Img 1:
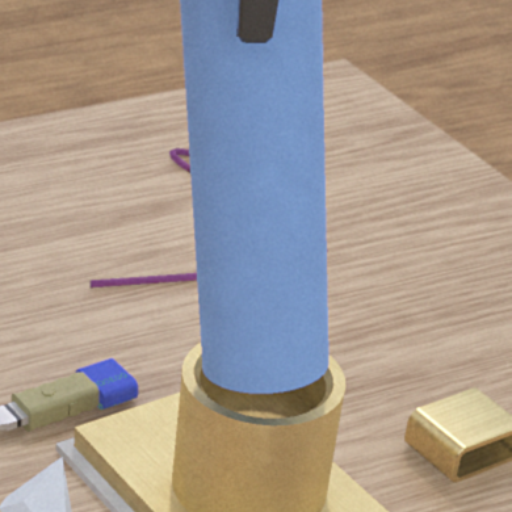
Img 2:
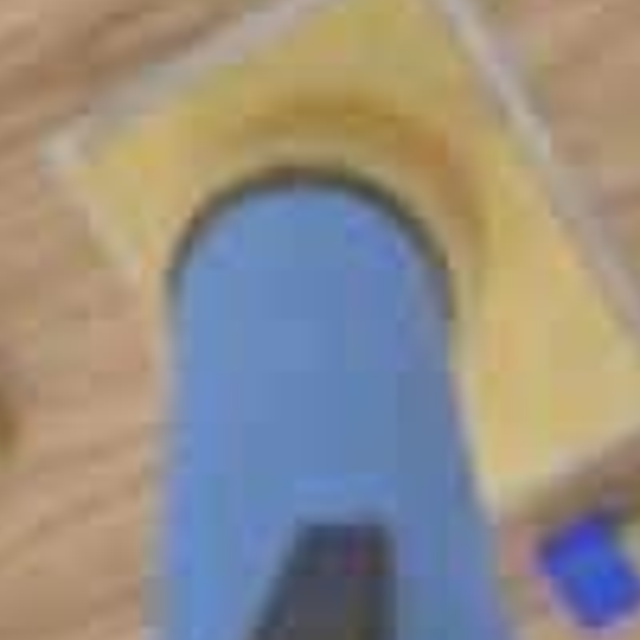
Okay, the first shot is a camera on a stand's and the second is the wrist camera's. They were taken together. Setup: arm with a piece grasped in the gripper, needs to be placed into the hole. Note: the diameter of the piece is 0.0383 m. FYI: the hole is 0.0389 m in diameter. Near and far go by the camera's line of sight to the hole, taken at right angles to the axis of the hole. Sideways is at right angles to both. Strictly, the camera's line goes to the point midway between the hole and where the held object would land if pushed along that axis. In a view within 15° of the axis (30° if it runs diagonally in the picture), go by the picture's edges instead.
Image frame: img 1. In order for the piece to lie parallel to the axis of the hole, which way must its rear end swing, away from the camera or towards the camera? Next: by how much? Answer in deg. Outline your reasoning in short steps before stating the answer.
If it were straight, the piece would be seen about 55° from end-on
It's seen about 63° from end-on
Its rear end leans 63 - 55 = 8° away from the camera, so its leading end points towards the camera
Answer: 8° towards
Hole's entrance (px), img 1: (263, 375)
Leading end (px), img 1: (265, 363)
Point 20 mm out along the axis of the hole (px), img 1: (270, 321)
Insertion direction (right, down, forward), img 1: [-0.02, 0.80, 0.60]
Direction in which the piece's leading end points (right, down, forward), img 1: [0.10, 0.88, 0.47]
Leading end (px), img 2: (306, 315)
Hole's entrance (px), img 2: (310, 307)
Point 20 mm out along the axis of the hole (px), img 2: (295, 343)
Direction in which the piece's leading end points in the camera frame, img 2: [-0.13, -0.49, 0.86]
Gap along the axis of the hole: 4.6 mm
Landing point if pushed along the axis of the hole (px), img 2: (309, 307)
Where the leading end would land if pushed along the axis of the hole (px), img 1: (263, 375)
